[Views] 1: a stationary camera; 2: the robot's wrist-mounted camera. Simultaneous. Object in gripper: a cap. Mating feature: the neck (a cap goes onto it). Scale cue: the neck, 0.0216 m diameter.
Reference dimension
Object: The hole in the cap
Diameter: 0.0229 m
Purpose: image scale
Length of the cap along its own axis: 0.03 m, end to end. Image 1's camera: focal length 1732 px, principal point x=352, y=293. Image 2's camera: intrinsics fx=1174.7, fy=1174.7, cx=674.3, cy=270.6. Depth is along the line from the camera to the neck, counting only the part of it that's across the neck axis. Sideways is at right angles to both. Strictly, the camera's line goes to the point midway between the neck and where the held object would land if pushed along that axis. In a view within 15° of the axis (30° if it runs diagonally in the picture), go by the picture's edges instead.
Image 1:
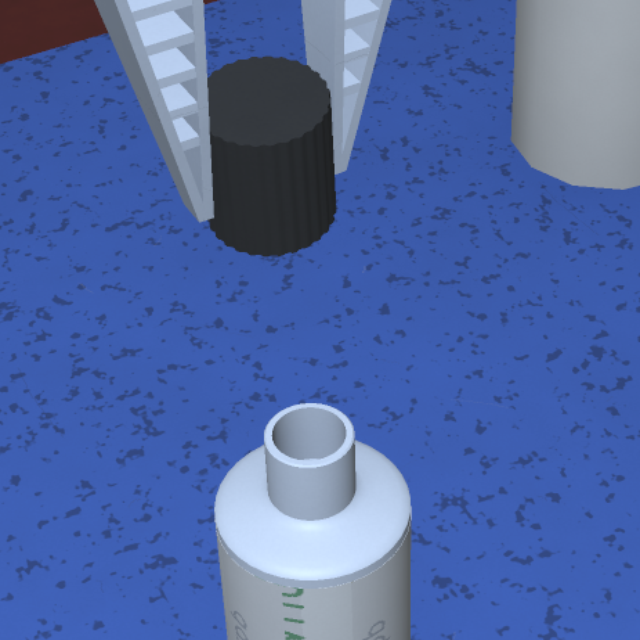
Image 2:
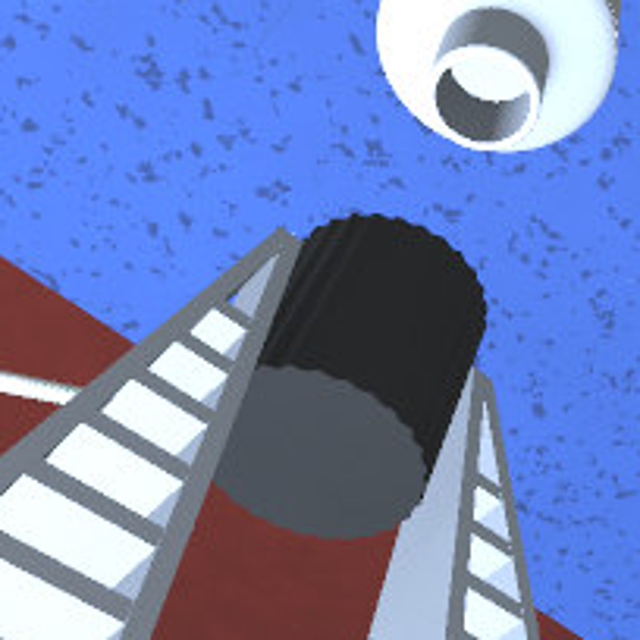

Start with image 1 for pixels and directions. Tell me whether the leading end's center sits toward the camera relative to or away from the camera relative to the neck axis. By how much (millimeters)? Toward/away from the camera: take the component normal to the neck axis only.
Toward, 2 mm

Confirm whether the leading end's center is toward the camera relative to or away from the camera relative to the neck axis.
Toward

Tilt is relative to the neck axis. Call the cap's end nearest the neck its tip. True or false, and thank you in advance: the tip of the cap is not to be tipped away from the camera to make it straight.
True

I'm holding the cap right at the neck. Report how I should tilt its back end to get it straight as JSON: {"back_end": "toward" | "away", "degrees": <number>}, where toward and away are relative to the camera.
{"back_end": "away", "degrees": 6}
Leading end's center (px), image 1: x=271, y=210
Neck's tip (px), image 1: x=309, y=433
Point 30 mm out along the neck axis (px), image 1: x=304, y=339
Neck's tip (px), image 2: x=482, y=100
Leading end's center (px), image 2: x=388, y=298
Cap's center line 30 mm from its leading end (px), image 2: x=310, y=455
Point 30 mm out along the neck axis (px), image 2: x=460, y=182
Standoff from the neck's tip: 69 mm
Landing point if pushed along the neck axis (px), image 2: x=459, y=77
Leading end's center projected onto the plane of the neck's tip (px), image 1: x=286, y=441

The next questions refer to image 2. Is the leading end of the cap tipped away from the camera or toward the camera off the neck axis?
Toward
